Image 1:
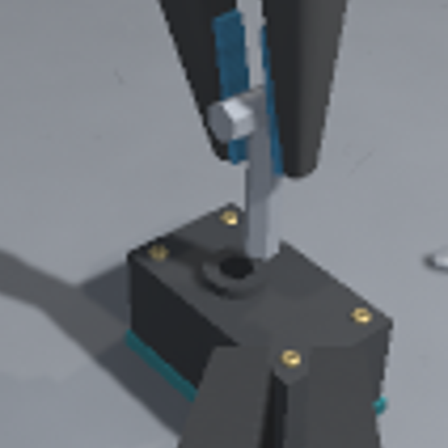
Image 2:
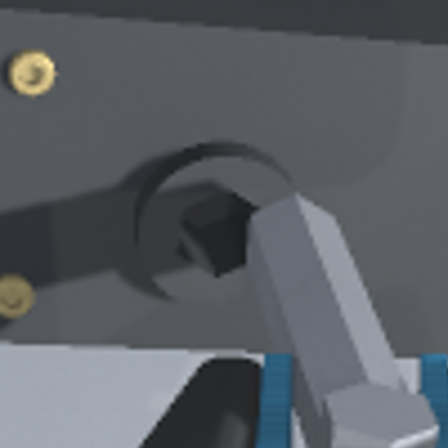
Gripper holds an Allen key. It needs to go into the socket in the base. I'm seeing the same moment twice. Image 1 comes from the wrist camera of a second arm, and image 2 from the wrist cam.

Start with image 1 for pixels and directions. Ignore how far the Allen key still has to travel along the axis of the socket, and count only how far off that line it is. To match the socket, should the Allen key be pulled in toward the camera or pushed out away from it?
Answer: Pushed out
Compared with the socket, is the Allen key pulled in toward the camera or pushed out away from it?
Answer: Pulled in
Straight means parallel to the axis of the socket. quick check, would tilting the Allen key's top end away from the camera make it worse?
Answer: yes
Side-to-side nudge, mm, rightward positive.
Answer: -5.7 mm
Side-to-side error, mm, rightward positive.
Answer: 5.7 mm
